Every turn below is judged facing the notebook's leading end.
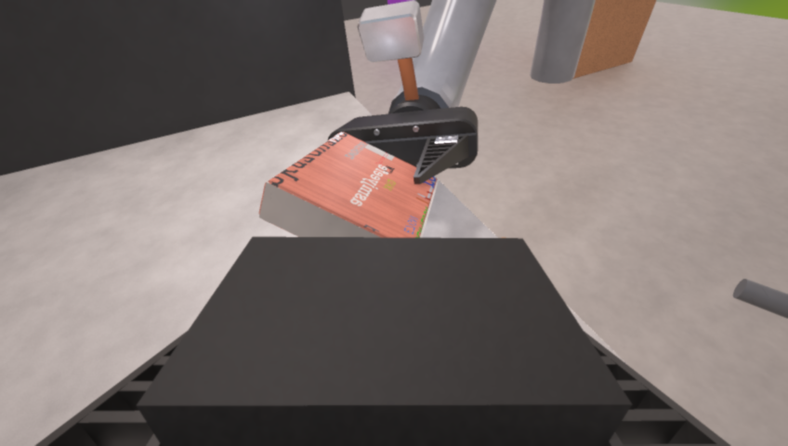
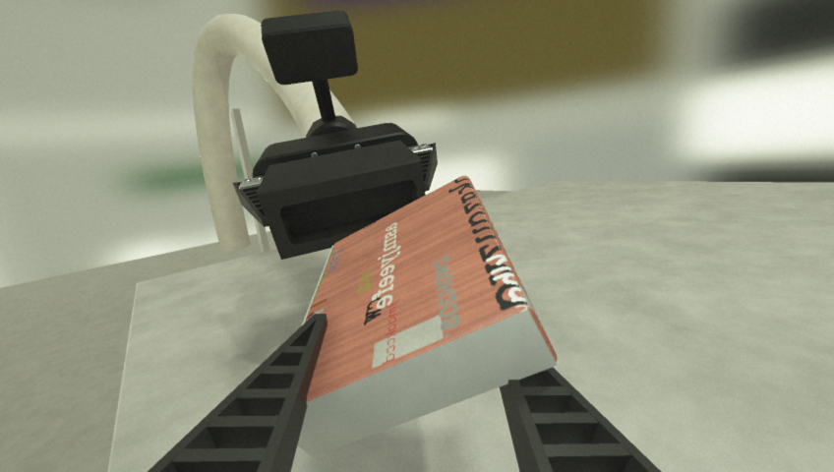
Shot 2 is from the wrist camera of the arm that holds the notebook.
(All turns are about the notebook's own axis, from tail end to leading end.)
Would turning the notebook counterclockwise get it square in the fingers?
yes
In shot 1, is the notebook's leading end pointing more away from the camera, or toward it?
toward
